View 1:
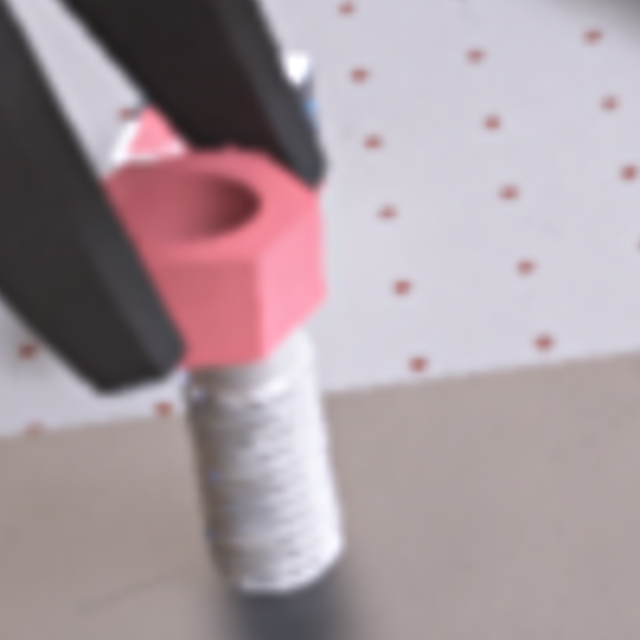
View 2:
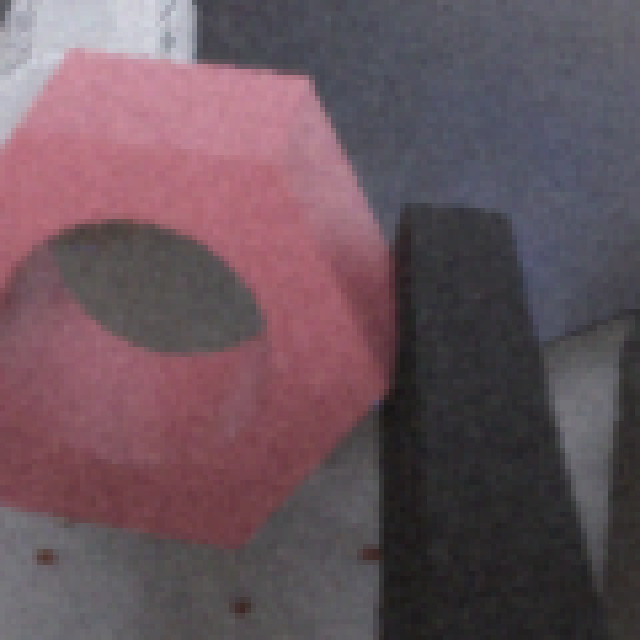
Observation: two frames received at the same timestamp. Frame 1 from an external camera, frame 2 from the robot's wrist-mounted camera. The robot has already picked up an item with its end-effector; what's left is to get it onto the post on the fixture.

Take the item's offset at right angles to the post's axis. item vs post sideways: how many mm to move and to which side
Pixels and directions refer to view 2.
5 mm, left
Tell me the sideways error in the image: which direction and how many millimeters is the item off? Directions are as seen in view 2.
Right, 5 mm
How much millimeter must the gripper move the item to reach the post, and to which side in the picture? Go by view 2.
5 mm to the left
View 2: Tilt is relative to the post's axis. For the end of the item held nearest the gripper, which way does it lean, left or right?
left
